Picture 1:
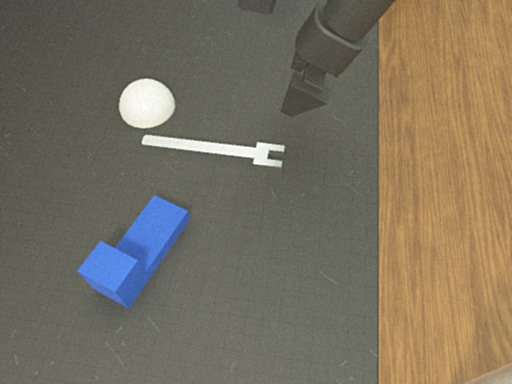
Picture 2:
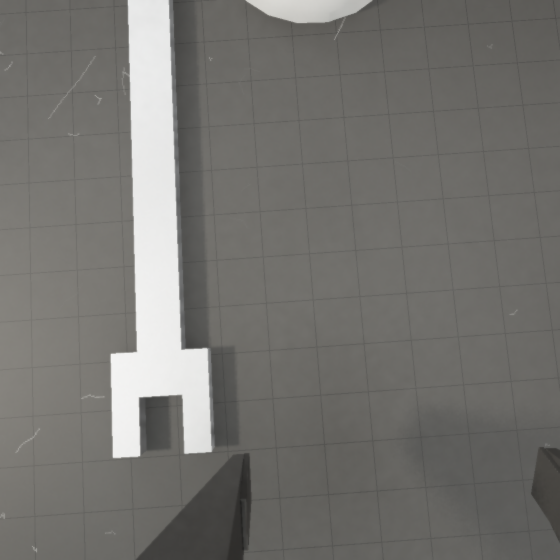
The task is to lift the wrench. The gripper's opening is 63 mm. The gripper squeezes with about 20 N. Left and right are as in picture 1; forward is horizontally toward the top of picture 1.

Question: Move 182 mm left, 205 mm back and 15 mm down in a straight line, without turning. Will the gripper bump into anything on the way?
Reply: Yes.
